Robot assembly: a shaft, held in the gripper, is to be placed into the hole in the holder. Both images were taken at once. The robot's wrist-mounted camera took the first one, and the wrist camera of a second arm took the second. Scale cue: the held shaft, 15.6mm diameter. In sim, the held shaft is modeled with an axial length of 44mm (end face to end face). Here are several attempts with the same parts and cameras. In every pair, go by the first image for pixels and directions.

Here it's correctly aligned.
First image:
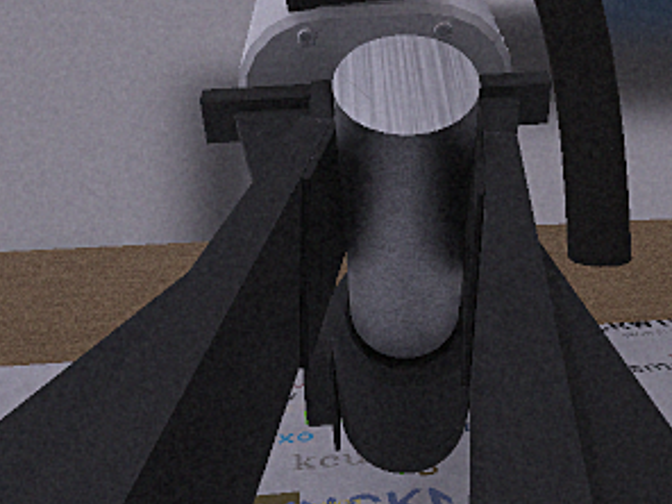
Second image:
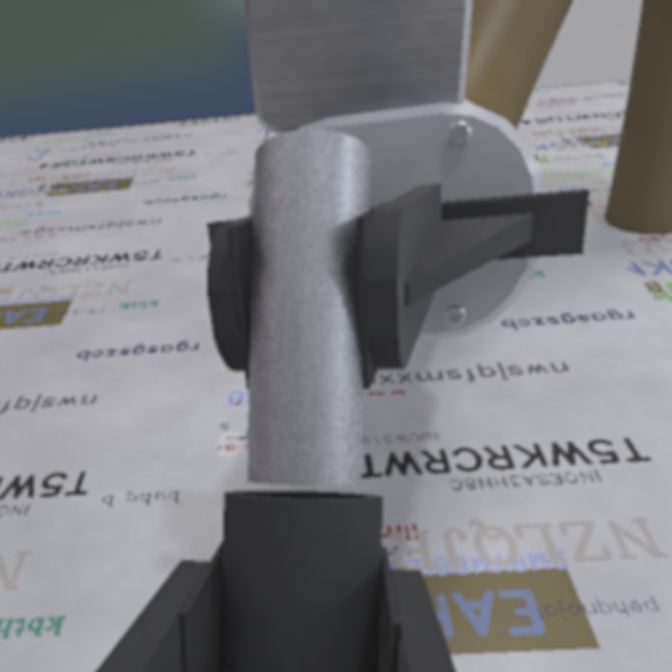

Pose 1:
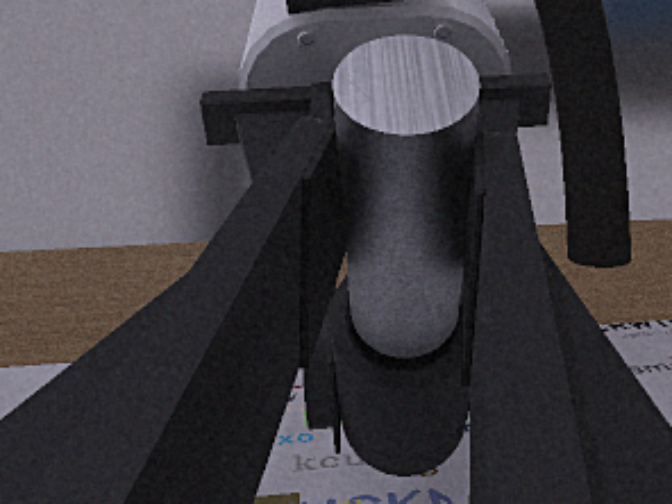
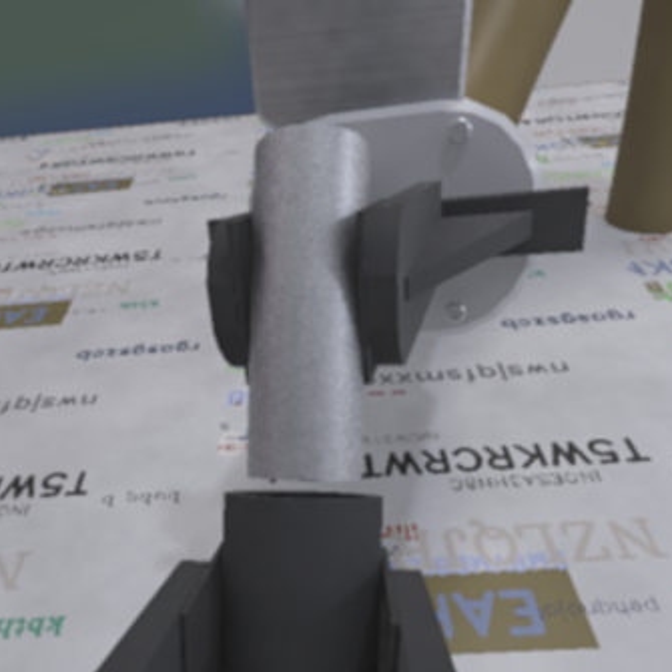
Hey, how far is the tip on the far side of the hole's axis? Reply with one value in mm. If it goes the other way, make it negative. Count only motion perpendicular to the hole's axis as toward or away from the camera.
+0.2
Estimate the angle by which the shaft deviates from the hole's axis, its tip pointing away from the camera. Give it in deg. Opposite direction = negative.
0.0
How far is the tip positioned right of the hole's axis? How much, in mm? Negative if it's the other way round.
0.0
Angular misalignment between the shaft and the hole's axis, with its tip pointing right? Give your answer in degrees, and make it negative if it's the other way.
0.0
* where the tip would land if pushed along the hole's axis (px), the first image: [404, 313]
